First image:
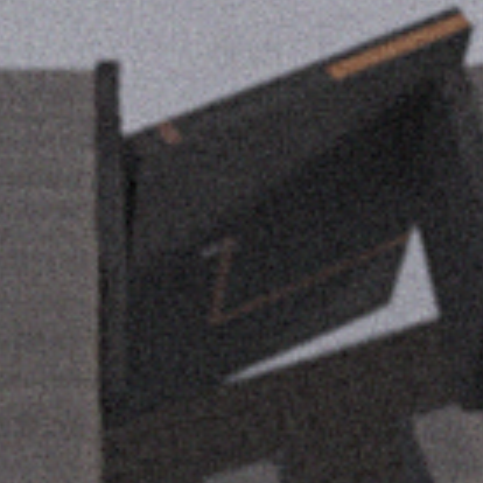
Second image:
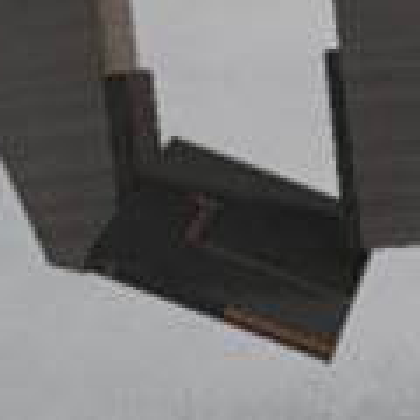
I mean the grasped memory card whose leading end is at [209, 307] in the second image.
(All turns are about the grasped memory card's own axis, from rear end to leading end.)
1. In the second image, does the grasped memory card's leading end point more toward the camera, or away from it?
Toward

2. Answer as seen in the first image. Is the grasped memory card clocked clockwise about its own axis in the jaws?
No
